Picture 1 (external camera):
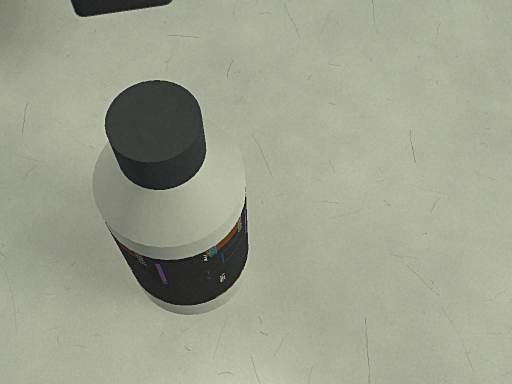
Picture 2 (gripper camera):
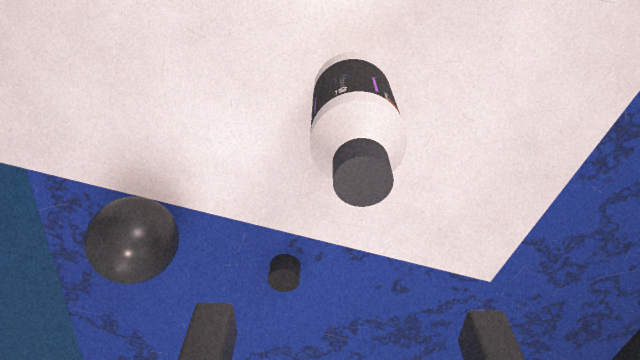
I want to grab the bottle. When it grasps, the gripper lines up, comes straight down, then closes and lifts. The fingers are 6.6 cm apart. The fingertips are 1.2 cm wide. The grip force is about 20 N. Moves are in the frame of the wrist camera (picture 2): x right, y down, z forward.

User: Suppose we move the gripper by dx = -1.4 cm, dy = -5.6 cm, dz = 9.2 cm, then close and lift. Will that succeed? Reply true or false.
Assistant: false

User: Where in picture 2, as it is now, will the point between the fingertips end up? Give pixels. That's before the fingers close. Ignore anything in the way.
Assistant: [309, 151]

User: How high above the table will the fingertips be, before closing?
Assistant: 8.9 cm

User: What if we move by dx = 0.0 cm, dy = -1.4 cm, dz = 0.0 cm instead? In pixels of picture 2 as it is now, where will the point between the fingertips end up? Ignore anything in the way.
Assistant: [348, 275]

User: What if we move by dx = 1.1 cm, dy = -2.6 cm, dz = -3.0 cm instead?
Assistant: [408, 251]

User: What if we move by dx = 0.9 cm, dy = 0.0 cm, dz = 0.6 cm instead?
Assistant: [377, 315]
